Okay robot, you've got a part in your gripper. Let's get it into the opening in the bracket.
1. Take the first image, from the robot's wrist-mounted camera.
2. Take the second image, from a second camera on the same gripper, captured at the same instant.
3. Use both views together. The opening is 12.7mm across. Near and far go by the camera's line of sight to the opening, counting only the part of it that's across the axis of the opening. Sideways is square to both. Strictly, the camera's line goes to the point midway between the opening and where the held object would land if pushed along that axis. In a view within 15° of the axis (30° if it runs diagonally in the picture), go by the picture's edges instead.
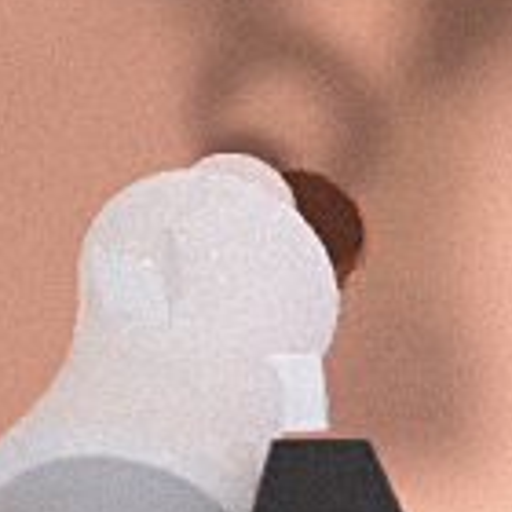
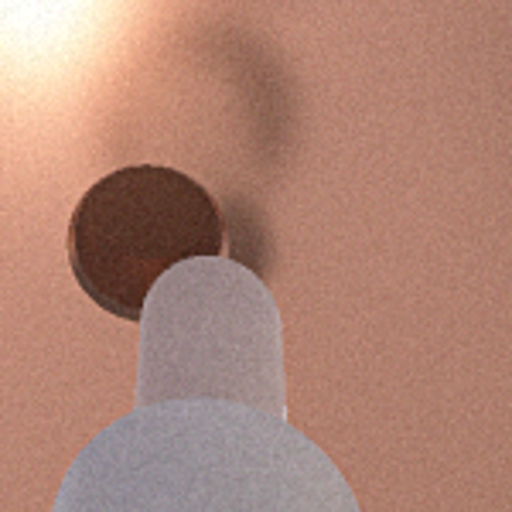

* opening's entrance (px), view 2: (148, 243)
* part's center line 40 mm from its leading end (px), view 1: (168, 422)
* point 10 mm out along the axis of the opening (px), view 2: (146, 345)
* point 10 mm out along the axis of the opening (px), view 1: (285, 279)
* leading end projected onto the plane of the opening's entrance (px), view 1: (243, 198)

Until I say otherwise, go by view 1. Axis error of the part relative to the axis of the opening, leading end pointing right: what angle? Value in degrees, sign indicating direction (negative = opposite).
-2
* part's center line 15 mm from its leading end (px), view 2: (208, 500)
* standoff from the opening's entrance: 3.2 mm

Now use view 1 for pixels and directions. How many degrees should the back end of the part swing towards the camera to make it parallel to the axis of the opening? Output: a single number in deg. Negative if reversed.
-1
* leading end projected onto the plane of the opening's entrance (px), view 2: (209, 288)
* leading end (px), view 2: (211, 320)
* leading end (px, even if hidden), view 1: (237, 210)

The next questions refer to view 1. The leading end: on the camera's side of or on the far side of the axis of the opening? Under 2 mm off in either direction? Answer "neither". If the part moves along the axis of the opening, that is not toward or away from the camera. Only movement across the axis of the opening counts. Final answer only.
neither

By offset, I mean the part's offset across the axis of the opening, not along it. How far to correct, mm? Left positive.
-6.4 mm

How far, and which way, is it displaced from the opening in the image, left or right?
6.4 mm left
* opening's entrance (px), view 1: (300, 236)
